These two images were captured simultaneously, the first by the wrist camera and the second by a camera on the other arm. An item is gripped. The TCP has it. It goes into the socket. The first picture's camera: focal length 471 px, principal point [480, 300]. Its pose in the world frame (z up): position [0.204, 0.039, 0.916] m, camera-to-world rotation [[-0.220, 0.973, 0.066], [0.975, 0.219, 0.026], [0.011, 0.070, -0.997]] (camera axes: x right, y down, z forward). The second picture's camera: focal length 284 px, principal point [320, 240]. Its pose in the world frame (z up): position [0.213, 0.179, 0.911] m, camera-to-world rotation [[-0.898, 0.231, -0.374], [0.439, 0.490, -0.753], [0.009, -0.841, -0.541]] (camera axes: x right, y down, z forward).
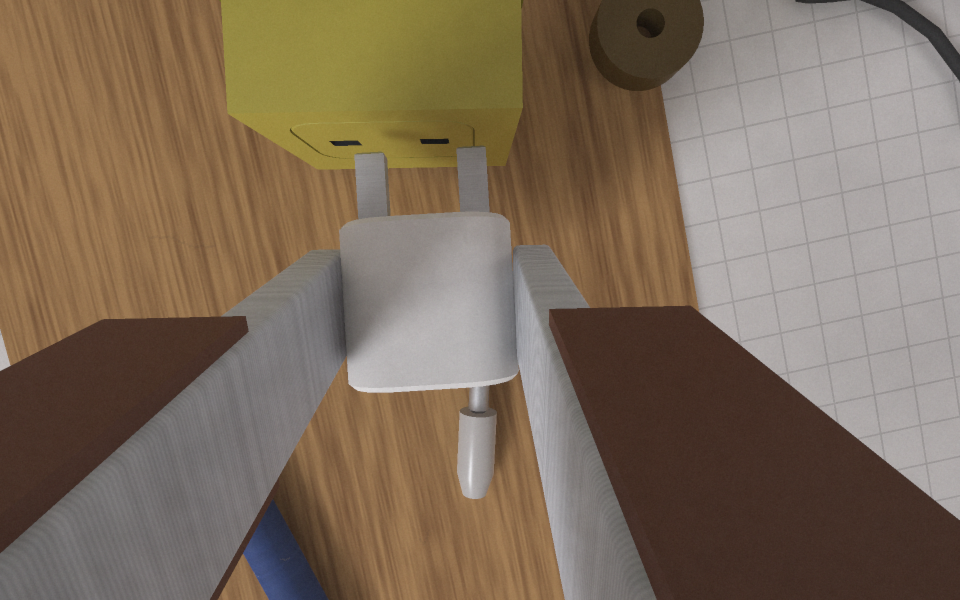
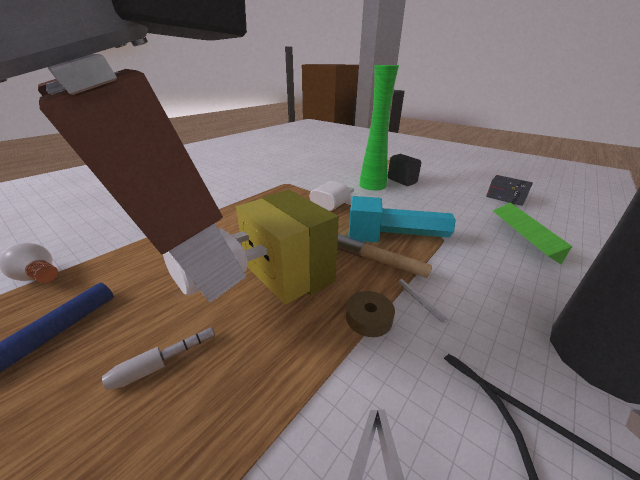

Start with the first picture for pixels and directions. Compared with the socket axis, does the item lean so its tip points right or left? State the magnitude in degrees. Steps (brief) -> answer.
Tip at [421, 151]
50 mm back along its center line: [434, 378]
If it were straight, that would be at [427, 375]
The difference has a component of 6.2 px right
At about 4.5 px/mm, that's 6.2 / 4.5 = 1.4 mm
Its back end leans asin(1.4 / 50) = 2° that way, so its tip points left
=> Left, 2°

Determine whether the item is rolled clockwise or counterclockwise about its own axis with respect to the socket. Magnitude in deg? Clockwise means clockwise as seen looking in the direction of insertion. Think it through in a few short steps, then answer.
Across its tip, its midline runs from [356, 155] to [485, 147]
Matched to the socket, that would run from [356, 155] to [485, 147]
So it's rolled about 0°
=> 0°

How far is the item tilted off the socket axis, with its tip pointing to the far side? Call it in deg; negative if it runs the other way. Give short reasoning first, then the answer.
If it were straight, the item would be seen about 76° from end-on
It's seen about 72° from end-on
Its back end leans 76 - 72 = 4° to the near side, so its tip points to the far side
=> 4

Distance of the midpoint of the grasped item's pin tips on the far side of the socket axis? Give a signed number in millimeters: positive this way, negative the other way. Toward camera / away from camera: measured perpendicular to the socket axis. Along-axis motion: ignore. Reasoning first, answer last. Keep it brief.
The first picture: tip at [421, 151], socket at [390, 142]
The second picture: tip at [255, 241], socket at [258, 250]
Let g be the gap along the axis, d the offset away from the first picture's camera, and s the offset to the right in the first picture
s ≈ 7.0 mm
In the first picture it looks 1.7 mm out along the axis: 0.97 g + 0.25 d - 0.01 s = 1.7
In the second picture it looks -5.7 mm across the axis (down is positive): 0.71 d + 0.71 s = -5.7
Solving: g = 5.7 mm, d = -15.0 mm
=> -15.0

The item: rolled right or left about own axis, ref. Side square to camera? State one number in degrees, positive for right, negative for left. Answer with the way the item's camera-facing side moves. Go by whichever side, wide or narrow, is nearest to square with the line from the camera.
-6
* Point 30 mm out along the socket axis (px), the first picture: [394, 263]
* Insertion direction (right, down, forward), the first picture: [-0.02, -1.00, -0.07]
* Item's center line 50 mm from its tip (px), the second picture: [174, 269]
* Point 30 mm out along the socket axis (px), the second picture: [217, 266]
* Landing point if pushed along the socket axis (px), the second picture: [263, 238]
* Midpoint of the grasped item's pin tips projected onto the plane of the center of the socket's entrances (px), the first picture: [420, 124]
